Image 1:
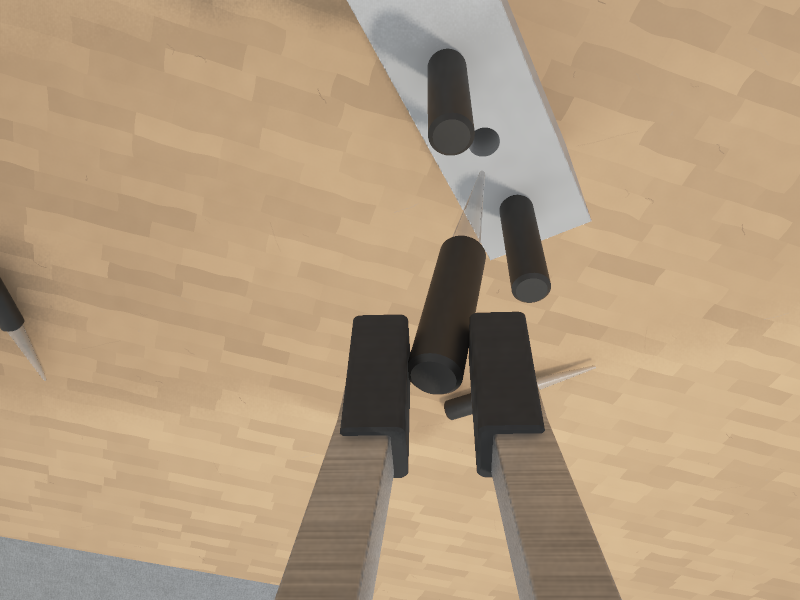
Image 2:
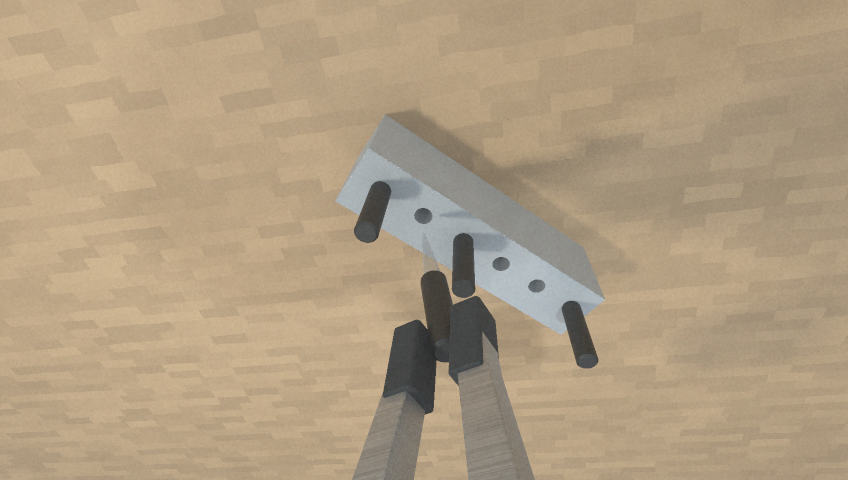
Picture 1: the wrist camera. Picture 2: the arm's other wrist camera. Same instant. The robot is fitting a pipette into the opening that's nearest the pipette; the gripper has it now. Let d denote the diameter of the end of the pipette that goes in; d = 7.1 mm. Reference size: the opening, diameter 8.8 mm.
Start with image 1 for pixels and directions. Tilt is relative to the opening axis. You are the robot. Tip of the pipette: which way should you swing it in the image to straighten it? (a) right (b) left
b
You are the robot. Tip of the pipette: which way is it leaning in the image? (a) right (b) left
a
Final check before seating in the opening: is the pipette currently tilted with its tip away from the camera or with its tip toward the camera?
It is tilted with its tip 4° away from the camera.
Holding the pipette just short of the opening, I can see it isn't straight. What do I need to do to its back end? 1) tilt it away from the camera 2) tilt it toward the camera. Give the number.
1
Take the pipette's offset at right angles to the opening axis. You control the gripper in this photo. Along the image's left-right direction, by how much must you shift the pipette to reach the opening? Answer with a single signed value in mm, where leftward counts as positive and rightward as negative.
-2 mm
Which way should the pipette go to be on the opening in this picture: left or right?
right
